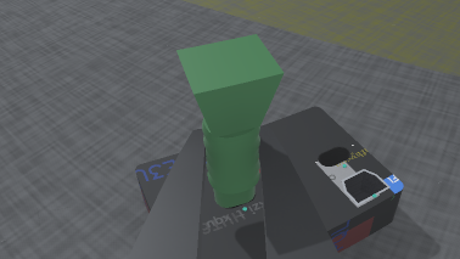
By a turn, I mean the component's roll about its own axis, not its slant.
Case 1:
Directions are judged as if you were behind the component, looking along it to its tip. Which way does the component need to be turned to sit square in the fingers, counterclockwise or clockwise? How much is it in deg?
18 degrees clockwise
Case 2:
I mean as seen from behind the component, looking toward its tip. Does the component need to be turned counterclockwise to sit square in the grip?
no
